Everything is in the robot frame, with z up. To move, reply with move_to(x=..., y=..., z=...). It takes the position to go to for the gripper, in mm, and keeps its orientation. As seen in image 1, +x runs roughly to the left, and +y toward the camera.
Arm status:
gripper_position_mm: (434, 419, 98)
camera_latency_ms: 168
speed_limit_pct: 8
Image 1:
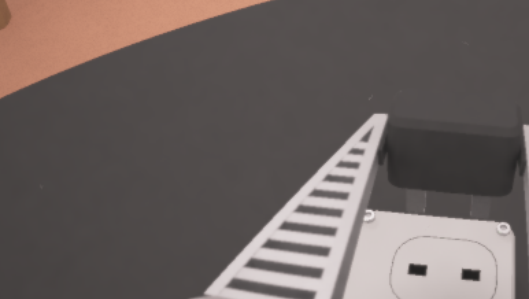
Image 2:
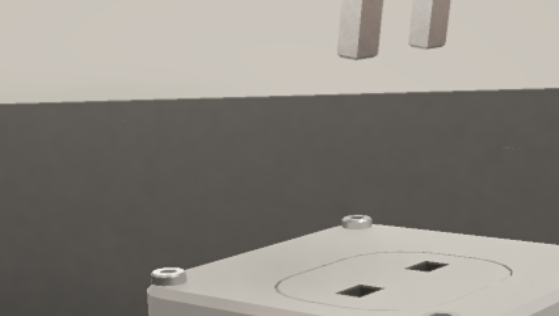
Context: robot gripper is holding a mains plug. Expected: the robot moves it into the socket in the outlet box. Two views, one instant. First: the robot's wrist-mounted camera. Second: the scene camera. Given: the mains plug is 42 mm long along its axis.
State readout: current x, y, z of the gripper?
(434, 419, 98)
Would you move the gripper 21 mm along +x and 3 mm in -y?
move_to(x=455, y=416, z=98)
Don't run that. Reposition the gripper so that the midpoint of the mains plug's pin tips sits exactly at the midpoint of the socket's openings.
move_to(x=434, y=419, z=58)
